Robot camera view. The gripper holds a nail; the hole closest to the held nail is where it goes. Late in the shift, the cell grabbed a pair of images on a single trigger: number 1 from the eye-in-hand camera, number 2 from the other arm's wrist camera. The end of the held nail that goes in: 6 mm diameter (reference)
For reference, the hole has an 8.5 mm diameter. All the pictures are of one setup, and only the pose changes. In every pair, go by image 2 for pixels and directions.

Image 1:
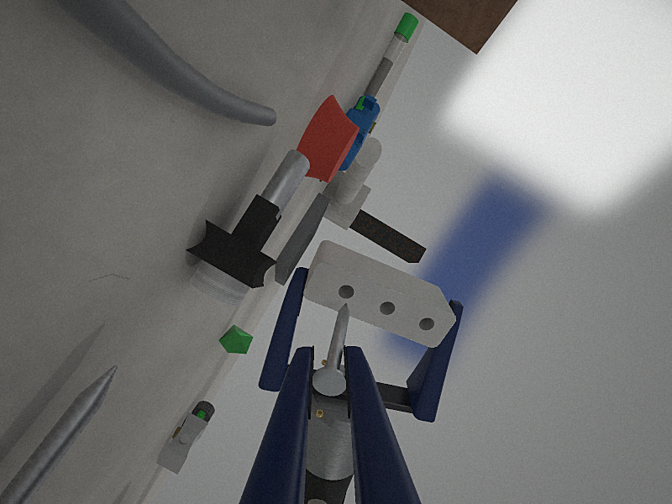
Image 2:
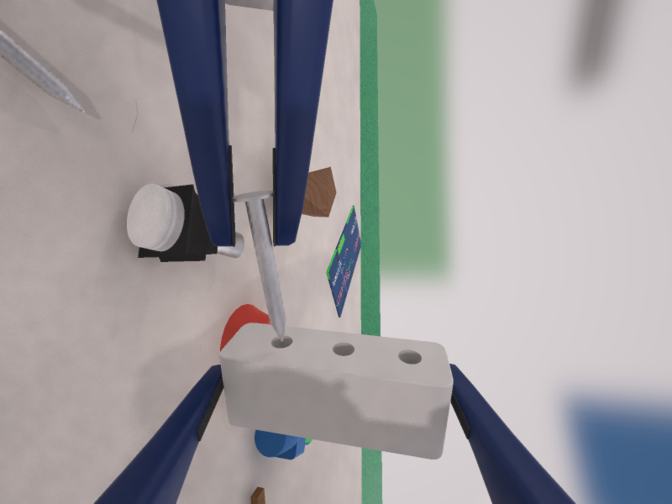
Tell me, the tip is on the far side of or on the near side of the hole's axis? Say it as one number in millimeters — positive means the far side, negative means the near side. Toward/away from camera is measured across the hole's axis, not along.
-5

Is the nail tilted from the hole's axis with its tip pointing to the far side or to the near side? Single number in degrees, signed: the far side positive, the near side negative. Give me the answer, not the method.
0

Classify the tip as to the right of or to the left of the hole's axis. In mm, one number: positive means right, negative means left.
0
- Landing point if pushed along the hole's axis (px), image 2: (282, 349)
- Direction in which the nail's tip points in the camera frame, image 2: [0.11, 0.94, 0.33]

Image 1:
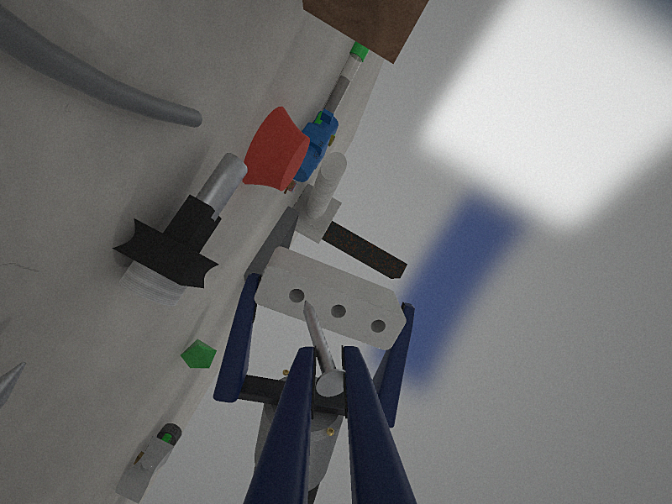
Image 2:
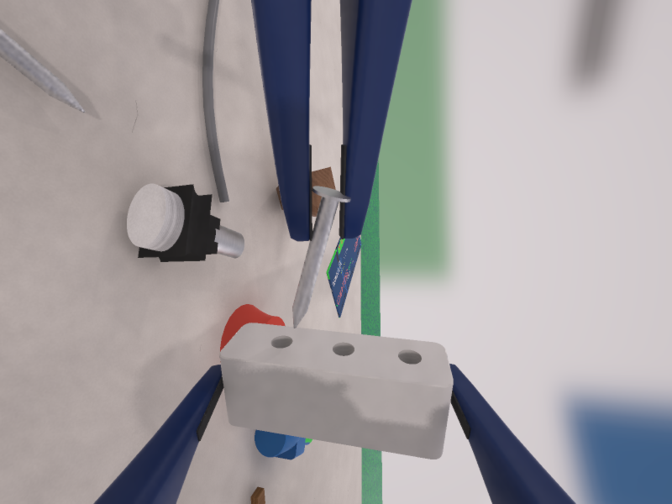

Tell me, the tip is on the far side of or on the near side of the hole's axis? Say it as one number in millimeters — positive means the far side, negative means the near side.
0

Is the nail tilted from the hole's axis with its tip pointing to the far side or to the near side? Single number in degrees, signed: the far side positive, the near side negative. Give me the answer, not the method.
6

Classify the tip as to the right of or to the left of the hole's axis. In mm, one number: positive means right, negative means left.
5
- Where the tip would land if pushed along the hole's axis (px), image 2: (295, 340)
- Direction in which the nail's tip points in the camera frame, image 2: [-0.27, 0.90, 0.35]

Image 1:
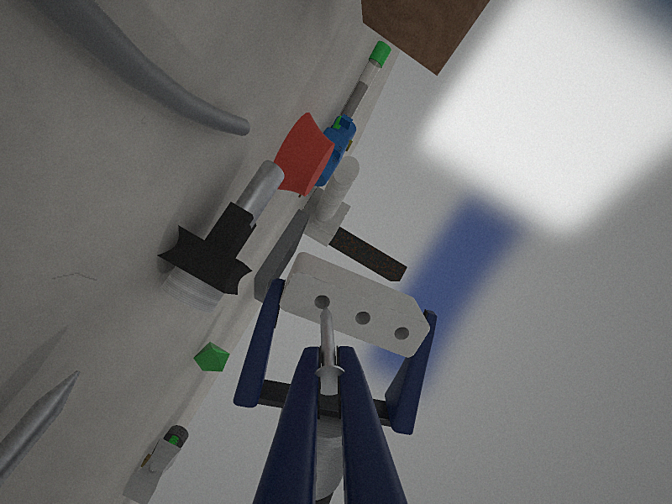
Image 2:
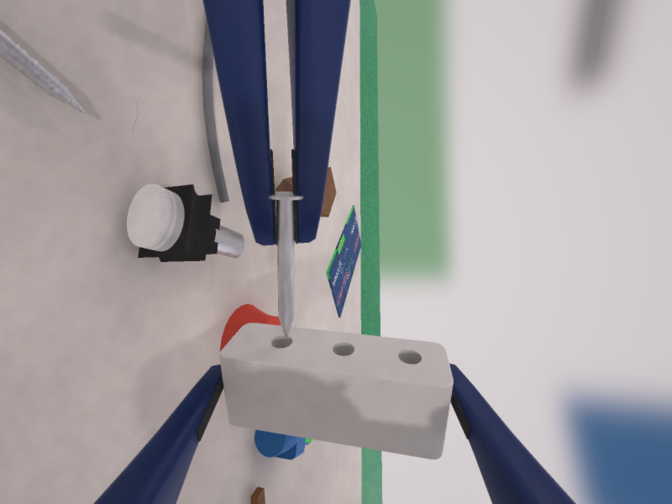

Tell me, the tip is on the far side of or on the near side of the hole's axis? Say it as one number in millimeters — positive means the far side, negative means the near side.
-1

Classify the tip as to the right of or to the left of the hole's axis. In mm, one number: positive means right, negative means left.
2
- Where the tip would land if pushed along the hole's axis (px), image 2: (286, 343)
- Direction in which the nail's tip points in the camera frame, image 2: [-0.04, 0.95, 0.31]

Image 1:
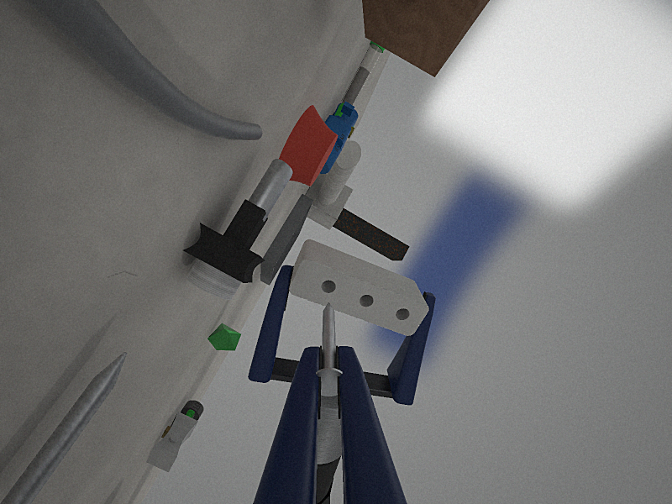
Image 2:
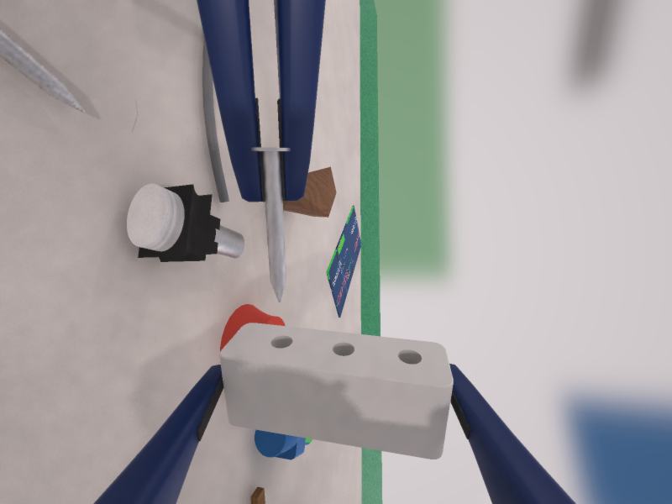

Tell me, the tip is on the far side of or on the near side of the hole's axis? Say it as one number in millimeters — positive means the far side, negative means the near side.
0

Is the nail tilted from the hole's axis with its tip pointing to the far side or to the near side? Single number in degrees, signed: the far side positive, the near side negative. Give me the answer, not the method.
0

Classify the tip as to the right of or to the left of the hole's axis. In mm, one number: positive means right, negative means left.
0
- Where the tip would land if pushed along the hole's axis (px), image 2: (281, 341)
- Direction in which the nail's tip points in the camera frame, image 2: [-0.01, 0.95, 0.32]
